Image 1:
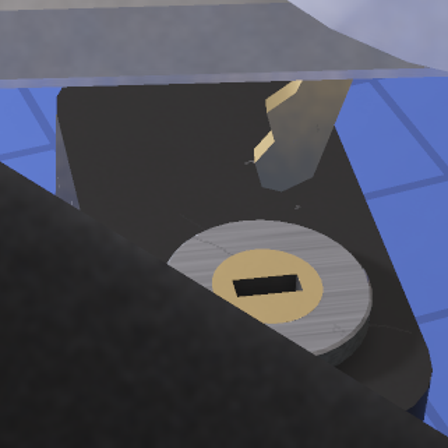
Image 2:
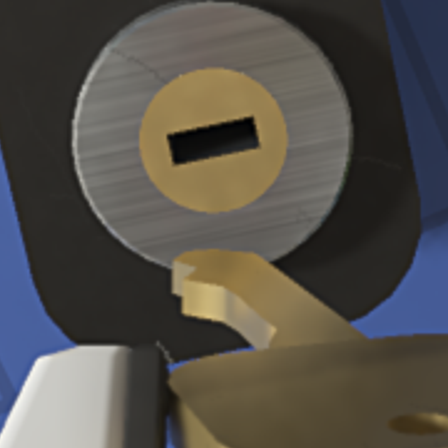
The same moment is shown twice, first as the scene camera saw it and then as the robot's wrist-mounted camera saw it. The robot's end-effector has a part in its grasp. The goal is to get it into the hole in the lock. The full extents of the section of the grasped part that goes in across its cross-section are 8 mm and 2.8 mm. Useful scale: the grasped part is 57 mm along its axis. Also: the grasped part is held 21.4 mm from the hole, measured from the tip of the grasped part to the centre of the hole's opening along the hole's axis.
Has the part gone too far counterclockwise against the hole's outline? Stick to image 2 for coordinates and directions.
No
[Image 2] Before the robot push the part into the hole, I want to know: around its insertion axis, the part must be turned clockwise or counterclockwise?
Counterclockwise
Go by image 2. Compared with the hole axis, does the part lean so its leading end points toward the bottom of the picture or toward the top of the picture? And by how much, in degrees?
down, 4°
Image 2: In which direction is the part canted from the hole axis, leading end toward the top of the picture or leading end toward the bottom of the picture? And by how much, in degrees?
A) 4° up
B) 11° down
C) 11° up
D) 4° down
D
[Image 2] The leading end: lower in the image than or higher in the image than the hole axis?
lower
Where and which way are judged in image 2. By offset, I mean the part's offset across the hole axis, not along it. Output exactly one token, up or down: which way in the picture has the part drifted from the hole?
down
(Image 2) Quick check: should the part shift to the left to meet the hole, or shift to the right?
It should shift to the right.
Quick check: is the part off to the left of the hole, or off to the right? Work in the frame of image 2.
It's off to the left.
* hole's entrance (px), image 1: (267, 285)
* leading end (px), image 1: (271, 182)
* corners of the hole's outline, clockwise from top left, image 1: (231, 280), (297, 274), (303, 290), (237, 297)
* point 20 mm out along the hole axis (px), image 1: (279, 160)
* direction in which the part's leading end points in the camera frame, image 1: [-0.30, 0.78, 0.55]
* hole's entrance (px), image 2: (213, 140)
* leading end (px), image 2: (200, 266)
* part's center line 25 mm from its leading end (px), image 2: (284, 338)
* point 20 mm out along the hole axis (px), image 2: (215, 192)
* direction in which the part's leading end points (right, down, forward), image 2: [-0.32, -0.11, 0.94]
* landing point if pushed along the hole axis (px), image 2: (200, 202)
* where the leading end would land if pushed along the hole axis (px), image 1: (258, 317)
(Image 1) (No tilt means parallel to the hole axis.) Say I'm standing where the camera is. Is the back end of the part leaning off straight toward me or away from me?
Away
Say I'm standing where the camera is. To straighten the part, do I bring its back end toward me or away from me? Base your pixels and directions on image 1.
Toward
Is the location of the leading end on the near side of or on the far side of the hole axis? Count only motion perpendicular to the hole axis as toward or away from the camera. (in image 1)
near side
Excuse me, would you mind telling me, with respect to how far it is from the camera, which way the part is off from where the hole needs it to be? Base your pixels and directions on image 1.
Too near the camera
